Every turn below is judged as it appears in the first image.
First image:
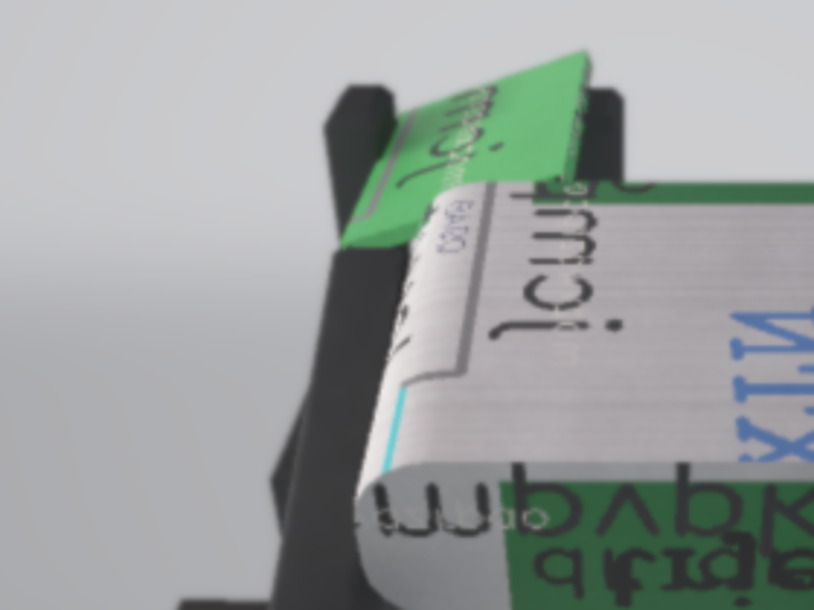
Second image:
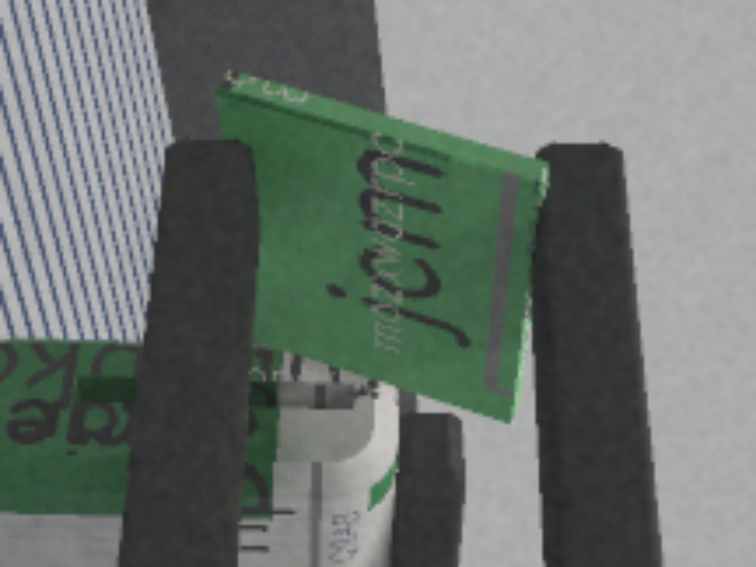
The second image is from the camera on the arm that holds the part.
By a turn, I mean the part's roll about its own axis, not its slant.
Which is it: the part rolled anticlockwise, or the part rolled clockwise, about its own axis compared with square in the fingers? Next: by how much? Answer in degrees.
anticlockwise, 20.4°
